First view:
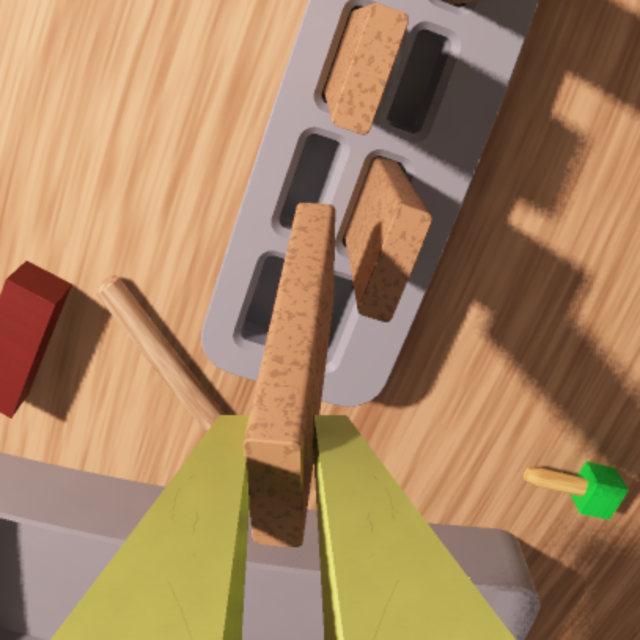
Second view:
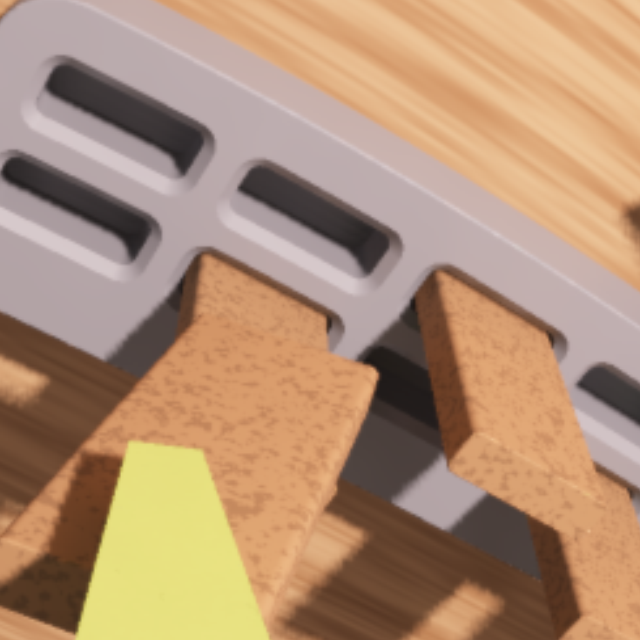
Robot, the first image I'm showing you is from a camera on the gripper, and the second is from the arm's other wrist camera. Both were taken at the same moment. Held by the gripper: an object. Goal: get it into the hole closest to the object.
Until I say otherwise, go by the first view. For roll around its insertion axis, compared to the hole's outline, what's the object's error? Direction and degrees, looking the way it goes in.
Counterclockwise 18°
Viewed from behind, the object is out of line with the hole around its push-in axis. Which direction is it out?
Counterclockwise
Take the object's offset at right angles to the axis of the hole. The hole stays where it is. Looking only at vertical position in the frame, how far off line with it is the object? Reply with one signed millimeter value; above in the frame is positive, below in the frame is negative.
-4.5 mm
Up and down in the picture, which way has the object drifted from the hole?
Down
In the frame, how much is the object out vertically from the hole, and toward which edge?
4.5 mm, toward the bottom edge
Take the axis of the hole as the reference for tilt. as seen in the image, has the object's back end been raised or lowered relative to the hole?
it's been lowered.
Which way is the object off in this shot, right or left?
It's off to the right.
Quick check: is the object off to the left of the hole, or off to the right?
It's off to the right.
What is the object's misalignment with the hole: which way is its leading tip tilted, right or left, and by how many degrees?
Right, 6 degrees
